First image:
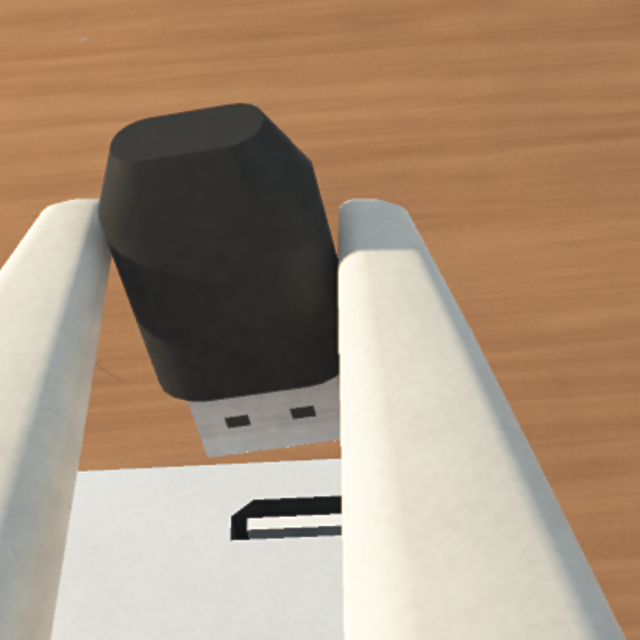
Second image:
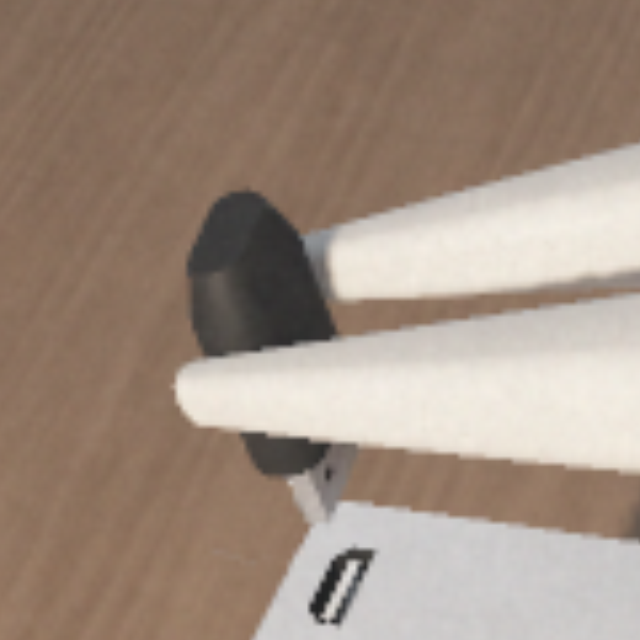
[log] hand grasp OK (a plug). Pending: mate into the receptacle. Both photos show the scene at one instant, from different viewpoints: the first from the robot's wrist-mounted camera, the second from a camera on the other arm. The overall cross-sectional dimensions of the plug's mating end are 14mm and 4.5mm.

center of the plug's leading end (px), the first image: (282, 432)
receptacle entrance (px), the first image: (301, 517)
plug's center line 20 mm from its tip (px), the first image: (230, 270)
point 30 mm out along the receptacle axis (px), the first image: (268, 326)
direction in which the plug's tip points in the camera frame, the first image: [0.21, 0.77, 0.60]
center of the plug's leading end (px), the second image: (330, 481)
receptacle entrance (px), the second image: (340, 585)
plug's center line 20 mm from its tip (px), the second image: (273, 344)
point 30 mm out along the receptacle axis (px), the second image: (307, 372)
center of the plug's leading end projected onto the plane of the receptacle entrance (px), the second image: (346, 587)
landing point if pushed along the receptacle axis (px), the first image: (298, 525)
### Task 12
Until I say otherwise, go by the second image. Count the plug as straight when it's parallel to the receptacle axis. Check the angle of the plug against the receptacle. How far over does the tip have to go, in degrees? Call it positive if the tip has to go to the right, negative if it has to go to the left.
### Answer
-11.6°
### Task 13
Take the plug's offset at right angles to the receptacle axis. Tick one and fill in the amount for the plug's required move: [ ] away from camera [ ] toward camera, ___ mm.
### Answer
Away from camera, 0.6 mm
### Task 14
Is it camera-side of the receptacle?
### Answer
Yes.
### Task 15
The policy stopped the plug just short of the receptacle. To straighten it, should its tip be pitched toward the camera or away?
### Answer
Its tip should be pitched toward the camera.
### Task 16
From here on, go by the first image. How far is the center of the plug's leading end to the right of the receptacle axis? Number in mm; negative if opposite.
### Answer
-0.4
